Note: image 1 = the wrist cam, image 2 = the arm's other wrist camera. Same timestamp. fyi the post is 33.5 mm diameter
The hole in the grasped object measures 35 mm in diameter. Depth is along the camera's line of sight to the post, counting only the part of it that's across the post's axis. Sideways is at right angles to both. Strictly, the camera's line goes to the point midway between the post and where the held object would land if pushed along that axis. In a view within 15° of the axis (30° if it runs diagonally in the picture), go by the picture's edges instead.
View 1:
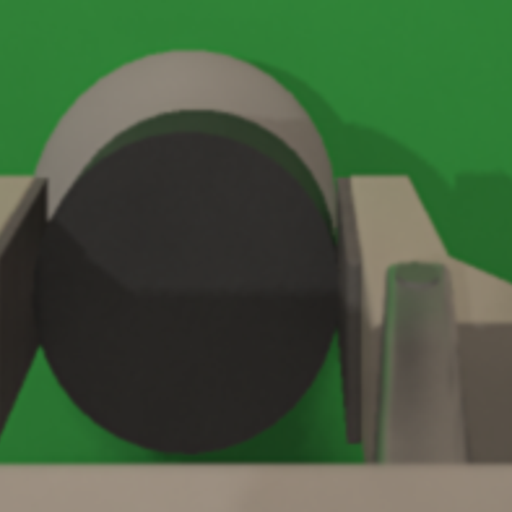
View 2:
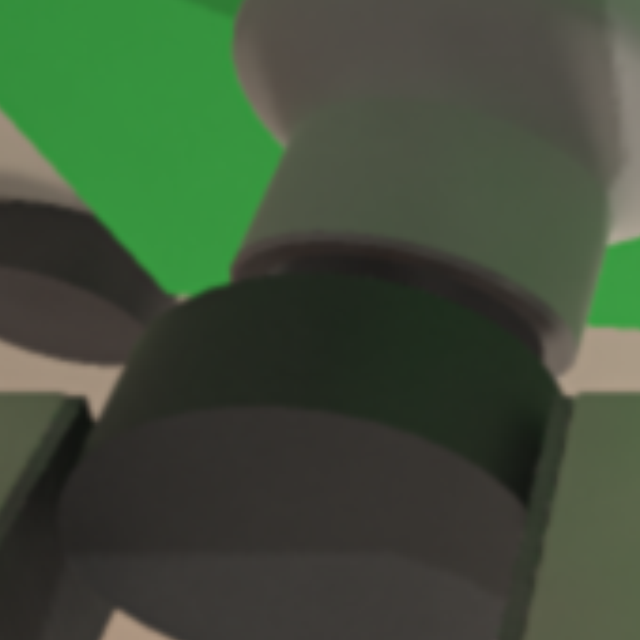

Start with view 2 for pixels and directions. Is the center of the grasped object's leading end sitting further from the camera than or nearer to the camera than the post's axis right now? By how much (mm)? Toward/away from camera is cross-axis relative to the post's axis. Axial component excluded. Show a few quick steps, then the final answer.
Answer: Leading end at (352, 416), post at (402, 326)
Gap along the axis ≈ 9.6 mm
Pushed straight on, it lands at (390, 315)
Its miss has a component of 7.1 px nearer to the camera
Scale that way ≈ 4.25 px/mm
Offset = 7.1 / 4.25 = 1.7 mm
So: nearer, 1.7 mm
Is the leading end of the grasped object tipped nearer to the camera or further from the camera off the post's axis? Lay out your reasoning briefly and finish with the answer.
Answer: If it were straight, the grasped object would be seen about 72° from end-on
It's seen about 57° from end-on
Its back end leans 72 - 57 = 15° nearer to the camera, so its leading end points further from the camera
So: further
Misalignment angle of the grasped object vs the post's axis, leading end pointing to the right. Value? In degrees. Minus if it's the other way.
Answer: -2
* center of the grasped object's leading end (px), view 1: (195, 252)
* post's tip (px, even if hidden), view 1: (189, 228)
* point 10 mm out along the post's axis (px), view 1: (191, 237)
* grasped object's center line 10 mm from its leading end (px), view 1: (188, 282)
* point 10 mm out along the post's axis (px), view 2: (364, 431)
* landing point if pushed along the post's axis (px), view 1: (193, 243)
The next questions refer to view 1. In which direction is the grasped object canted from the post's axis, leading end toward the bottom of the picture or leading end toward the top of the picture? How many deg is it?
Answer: up, 12 deg
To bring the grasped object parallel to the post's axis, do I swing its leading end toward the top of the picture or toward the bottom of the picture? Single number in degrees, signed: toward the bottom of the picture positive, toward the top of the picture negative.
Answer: 12
